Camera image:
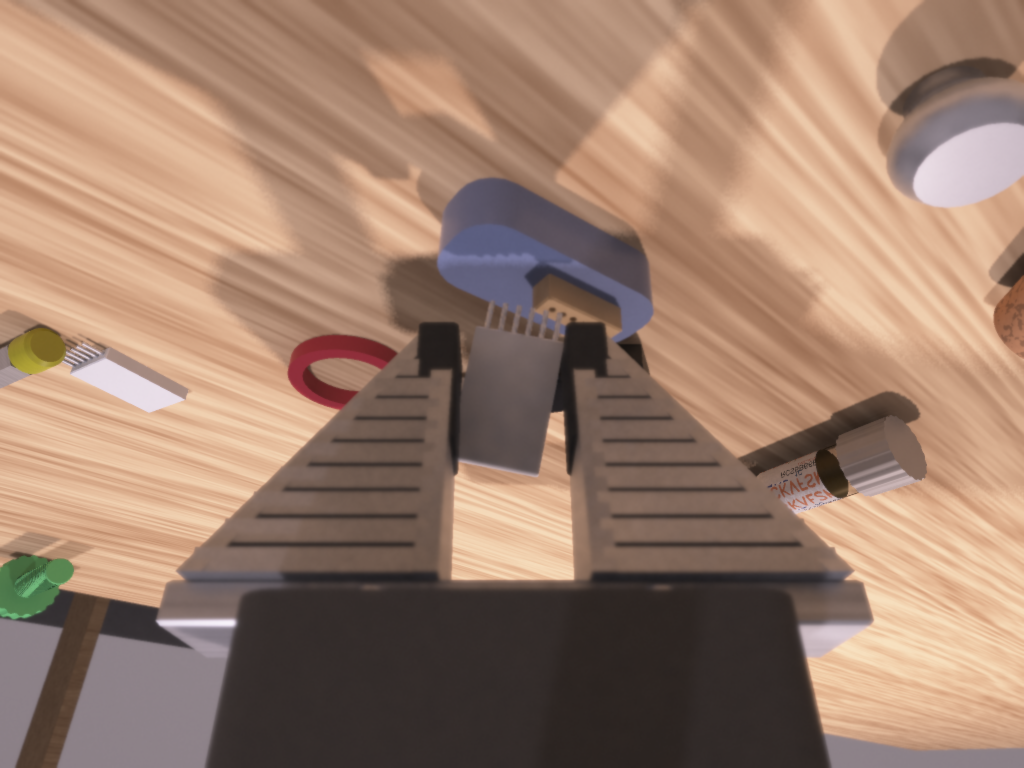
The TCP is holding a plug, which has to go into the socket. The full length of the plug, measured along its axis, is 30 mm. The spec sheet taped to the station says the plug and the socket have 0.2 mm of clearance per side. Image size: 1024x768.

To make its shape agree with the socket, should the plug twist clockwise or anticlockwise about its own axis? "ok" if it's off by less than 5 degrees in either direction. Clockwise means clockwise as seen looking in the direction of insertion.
Clockwise
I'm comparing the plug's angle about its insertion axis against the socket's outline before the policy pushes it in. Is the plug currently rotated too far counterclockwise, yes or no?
Yes.
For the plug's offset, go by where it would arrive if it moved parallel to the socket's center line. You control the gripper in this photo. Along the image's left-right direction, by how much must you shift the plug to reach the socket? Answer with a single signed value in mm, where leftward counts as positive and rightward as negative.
-9.8 mm
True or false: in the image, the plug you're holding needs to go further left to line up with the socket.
False
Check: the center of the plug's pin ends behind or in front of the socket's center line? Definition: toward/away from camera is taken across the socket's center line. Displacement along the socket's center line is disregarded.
In front
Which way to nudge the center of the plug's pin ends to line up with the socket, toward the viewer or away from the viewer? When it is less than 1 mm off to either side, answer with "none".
Away
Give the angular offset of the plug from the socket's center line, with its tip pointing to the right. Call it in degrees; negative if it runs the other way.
+11
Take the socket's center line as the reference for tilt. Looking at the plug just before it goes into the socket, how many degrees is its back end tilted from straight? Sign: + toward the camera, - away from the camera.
-18°
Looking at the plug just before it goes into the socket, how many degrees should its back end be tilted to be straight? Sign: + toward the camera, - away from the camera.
+18°
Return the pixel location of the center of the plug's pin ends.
(526,307)
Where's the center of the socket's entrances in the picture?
(578,321)
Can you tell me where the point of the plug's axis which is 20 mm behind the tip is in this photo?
(504,411)
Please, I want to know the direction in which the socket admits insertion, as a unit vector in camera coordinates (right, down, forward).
[0.04, -0.86, 0.51]
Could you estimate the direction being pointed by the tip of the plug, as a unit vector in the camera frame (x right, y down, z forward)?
[0.20, -0.96, 0.20]
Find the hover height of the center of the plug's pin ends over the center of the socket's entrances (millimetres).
2.3
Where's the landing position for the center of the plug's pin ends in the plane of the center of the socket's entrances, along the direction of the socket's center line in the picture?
(526,297)
